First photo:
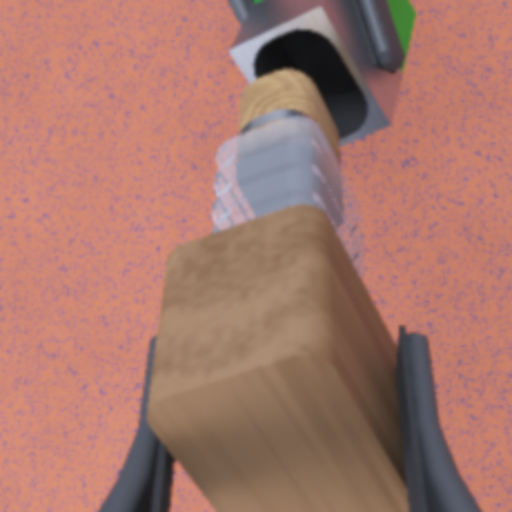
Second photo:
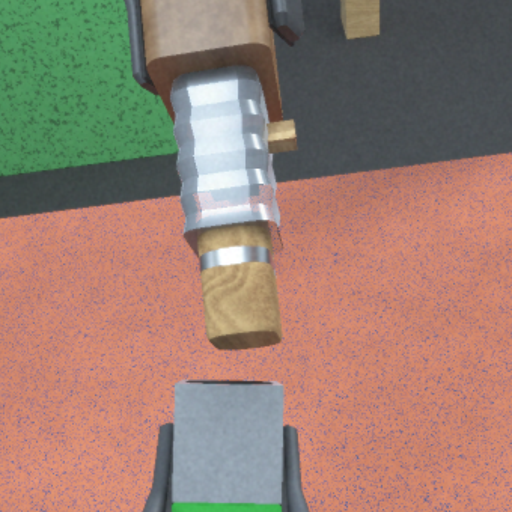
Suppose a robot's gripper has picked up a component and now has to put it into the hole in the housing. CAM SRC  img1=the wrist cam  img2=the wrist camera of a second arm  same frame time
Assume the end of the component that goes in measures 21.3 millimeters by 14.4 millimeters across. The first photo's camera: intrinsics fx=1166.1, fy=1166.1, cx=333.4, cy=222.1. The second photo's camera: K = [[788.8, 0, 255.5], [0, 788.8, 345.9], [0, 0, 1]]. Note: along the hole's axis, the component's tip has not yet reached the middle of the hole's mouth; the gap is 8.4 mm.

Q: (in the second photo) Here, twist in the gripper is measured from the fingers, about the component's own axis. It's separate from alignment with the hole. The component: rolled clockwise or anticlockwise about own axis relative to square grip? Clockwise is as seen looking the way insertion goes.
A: anticlockwise
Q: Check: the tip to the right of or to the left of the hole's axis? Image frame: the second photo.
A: right
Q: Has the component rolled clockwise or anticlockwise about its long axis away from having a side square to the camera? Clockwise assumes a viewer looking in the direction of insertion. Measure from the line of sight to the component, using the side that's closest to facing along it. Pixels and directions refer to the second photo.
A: clockwise
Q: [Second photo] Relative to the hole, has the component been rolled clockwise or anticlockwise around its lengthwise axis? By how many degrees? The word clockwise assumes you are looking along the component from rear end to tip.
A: clockwise, 8°
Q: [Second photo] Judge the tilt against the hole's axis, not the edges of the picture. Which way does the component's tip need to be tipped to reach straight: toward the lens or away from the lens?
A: Away from the lens, by 9°.
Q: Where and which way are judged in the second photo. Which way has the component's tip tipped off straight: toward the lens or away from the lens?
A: Toward the lens, by 9°.
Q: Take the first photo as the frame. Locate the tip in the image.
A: (290, 118)
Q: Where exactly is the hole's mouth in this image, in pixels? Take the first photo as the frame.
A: (310, 88)
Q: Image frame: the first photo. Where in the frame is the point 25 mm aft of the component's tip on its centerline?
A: (290, 200)
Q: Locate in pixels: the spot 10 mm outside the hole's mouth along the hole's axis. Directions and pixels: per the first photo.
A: (301, 113)
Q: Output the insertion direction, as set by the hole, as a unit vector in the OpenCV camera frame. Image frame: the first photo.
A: [0.15, -0.56, 0.82]
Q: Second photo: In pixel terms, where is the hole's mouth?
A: (229, 382)
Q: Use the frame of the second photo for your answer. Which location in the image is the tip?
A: (246, 341)
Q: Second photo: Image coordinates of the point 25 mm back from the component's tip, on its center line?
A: (233, 223)
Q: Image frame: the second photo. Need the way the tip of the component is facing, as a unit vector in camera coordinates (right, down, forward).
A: [0.10, 0.98, -0.16]
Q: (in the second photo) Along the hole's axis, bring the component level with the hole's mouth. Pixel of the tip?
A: (245, 382)
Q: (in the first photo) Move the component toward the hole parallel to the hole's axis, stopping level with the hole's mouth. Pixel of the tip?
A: (298, 97)
